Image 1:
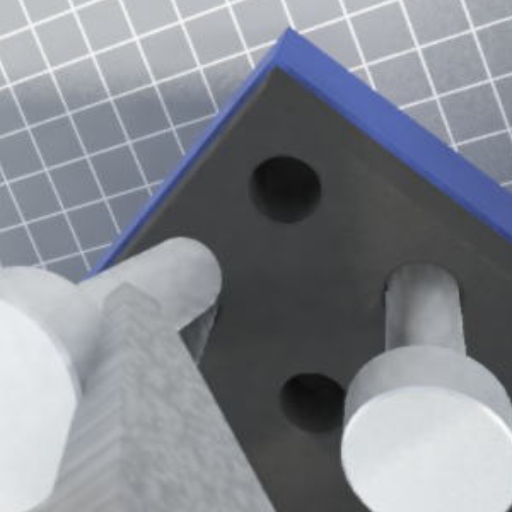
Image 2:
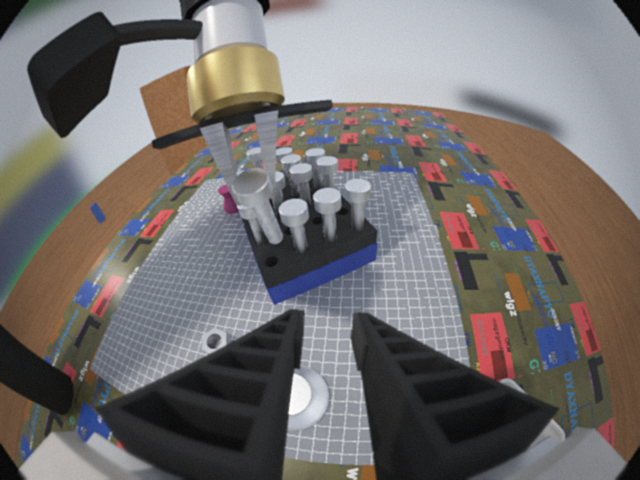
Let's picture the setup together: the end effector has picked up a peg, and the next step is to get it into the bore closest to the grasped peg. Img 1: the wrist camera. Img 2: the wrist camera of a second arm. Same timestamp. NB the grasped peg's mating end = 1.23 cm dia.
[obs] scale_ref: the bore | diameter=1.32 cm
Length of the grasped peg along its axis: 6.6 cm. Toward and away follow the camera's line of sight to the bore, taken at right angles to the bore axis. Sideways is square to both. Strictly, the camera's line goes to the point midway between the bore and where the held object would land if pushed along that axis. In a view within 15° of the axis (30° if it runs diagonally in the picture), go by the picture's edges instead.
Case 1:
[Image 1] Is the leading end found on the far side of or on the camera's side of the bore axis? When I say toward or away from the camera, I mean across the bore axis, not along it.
Far side

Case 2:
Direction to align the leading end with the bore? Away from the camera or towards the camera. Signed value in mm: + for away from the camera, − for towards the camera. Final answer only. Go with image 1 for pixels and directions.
-6.5

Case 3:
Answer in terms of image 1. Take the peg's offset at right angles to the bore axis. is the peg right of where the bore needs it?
no

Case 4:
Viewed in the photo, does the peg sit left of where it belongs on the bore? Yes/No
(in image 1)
Yes

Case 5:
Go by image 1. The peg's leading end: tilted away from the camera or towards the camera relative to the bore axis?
Away

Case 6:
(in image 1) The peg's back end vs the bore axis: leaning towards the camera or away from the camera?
Towards

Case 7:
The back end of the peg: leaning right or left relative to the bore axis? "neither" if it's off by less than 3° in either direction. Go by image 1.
Left

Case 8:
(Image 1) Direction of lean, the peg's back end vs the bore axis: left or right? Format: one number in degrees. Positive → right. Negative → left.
-11

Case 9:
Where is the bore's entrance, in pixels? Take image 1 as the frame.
(284, 191)

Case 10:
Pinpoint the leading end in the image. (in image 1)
(183, 276)

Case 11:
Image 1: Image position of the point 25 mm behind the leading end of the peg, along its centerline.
(125, 312)

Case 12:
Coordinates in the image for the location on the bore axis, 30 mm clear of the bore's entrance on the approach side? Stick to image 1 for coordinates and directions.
(264, 260)

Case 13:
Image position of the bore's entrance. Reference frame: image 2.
(271, 261)

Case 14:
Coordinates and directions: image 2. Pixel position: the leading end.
(275, 237)

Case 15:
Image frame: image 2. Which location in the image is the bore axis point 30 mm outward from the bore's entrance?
(262, 237)

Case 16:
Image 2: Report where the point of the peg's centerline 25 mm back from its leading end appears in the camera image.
(267, 219)

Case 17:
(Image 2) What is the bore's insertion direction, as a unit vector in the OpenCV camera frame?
[0.09, 0.71, 0.70]

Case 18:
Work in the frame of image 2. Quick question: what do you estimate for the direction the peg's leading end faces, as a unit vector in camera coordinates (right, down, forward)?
[0.08, 0.50, 0.86]

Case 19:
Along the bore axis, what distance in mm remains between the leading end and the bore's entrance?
32.4 mm

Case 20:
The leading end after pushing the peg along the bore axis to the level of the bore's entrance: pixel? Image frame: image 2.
(283, 263)

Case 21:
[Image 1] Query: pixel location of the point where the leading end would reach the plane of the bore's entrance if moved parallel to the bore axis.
(217, 200)
